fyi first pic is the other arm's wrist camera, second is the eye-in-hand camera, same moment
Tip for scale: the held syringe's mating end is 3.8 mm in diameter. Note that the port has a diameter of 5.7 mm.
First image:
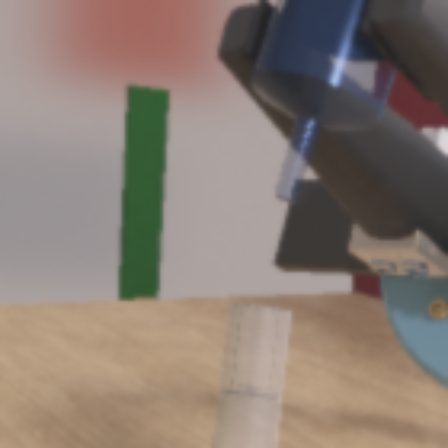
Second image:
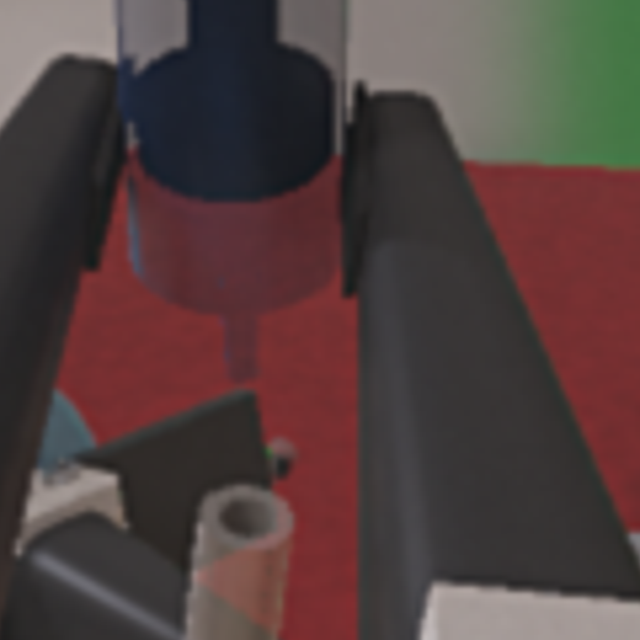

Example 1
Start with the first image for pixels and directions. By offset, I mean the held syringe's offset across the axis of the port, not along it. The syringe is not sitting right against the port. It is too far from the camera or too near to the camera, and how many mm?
Too near to the camera, by 1.4 mm.
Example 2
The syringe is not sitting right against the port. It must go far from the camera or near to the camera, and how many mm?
Far from the camera, by 1.4 mm.
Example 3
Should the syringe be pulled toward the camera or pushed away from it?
pushed
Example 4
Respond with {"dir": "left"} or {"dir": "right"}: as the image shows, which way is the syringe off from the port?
{"dir": "right"}
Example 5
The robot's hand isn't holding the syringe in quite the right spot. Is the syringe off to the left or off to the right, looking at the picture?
It's off to the right.
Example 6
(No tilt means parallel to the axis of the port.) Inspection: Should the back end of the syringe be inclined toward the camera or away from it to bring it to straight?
The back end should be inclined 2° toward the camera.
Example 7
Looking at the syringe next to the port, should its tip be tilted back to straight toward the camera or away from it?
Its tip should be tilted back away from the camera.
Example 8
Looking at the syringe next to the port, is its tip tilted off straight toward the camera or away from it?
Its tip is tilted off toward the camera.
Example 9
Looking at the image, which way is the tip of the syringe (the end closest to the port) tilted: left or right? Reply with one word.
left
